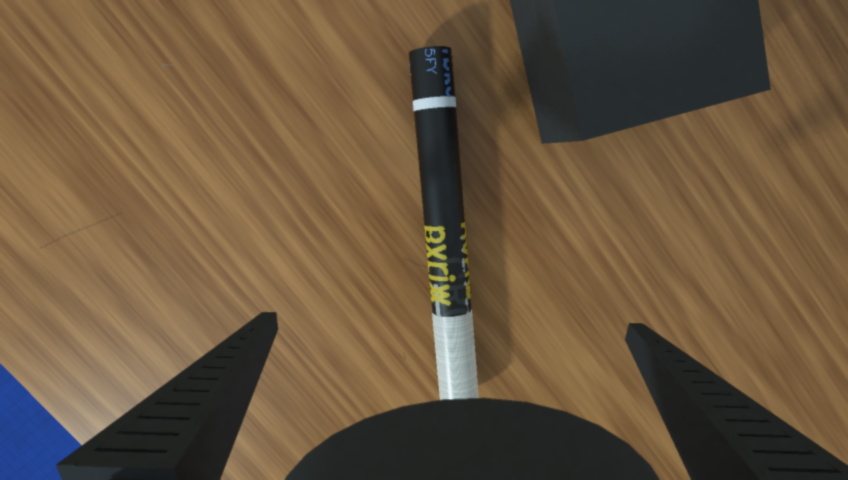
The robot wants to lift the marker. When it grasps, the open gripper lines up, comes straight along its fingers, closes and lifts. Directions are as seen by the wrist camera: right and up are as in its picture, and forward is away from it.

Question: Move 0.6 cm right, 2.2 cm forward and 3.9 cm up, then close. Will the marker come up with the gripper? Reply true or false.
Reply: false
